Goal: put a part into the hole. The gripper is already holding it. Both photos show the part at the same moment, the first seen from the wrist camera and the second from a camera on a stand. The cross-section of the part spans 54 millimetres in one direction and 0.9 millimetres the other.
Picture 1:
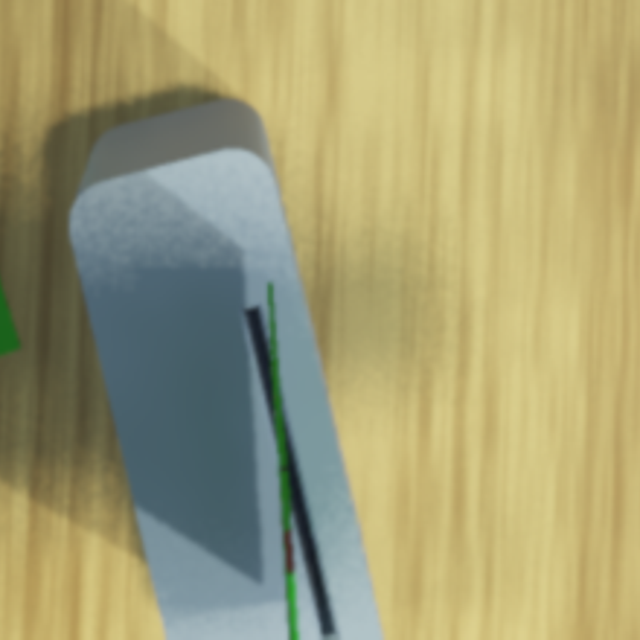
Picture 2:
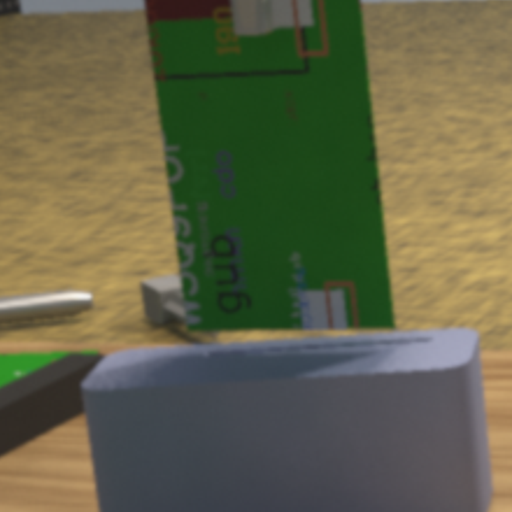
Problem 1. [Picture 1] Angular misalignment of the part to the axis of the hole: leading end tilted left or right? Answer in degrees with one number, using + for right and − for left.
1
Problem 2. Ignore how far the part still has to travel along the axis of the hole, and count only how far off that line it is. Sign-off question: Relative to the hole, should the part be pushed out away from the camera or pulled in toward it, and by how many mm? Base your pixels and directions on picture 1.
Out away from the camera, 6 mm
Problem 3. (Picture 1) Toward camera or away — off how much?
6 mm toward the camera.
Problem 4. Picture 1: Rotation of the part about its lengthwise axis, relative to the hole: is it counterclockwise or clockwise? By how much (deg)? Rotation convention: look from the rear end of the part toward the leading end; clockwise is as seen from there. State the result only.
10° clockwise
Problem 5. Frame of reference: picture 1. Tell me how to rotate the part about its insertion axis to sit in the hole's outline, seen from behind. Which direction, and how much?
Counterclockwise, 10 degrees
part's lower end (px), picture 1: (279, 448)
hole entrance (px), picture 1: (290, 473)
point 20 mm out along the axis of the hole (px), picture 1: (297, 536)
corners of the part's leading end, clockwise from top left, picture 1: (267, 289), (272, 289), (291, 608), (286, 609)
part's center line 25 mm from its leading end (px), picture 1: (285, 529)
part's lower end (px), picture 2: (290, 330)
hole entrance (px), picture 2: (318, 346)
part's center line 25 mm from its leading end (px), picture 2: (278, 231)
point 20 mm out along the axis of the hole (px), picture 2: (309, 267)
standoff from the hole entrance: 5 mm
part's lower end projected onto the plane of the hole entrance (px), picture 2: (292, 348)
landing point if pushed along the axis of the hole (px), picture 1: (278, 435)
